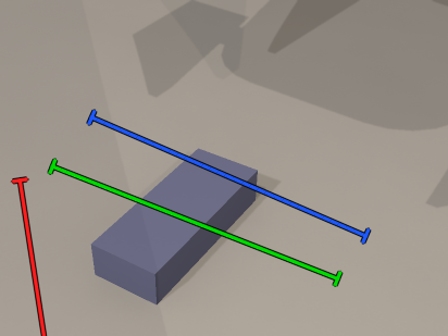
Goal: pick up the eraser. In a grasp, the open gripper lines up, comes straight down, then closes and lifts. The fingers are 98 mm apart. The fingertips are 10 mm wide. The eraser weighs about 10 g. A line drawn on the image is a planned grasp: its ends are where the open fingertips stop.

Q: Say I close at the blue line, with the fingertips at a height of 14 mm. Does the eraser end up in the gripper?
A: No
